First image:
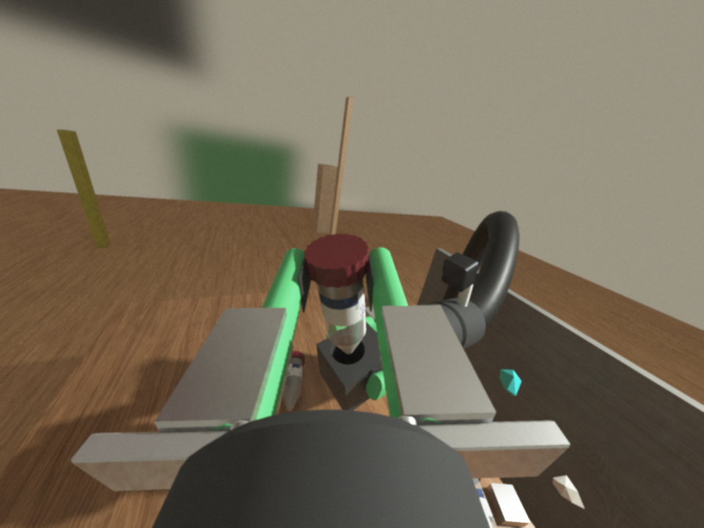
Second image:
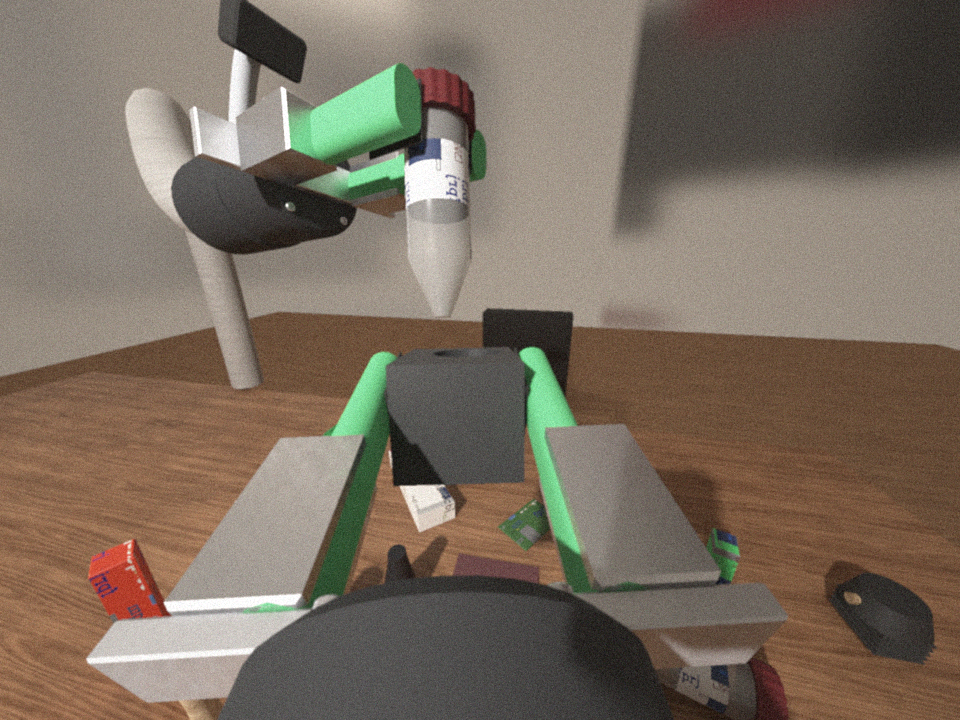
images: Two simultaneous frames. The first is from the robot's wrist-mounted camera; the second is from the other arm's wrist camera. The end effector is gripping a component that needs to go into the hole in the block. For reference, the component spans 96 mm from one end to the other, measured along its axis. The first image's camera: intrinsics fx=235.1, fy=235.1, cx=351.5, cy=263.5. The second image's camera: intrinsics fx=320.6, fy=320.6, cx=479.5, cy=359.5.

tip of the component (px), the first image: x=348, y=349
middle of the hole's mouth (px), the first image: x=347, y=349
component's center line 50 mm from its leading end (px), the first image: x=343, y=306
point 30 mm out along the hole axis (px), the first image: x=347, y=325
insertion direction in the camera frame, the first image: [-0.01, 0.84, 0.55]
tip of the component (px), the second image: x=442, y=317
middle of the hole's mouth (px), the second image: x=467, y=352
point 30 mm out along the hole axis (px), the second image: x=465, y=284
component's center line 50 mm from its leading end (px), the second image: x=438, y=207
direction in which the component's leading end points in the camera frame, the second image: [0.03, 1.00, 0.05]
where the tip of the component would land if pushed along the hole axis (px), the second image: x=444, y=351
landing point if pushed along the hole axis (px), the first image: x=348, y=362
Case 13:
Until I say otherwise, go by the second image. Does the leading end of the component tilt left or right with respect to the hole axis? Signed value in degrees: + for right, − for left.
0.2
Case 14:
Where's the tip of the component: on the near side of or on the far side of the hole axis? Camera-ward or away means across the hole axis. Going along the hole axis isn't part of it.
far side
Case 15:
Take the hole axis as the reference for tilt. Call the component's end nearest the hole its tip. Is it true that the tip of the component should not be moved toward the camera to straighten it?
Yes
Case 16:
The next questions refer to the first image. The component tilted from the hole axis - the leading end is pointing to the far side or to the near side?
far side
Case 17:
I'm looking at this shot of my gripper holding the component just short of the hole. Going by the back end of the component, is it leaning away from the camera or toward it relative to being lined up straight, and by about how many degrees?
Toward the camera, 3.3°
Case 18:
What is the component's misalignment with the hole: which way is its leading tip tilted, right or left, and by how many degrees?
Right, 4.0 degrees
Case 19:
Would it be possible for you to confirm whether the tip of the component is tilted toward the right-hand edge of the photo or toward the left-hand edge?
It is tilted toward the right-hand edge.
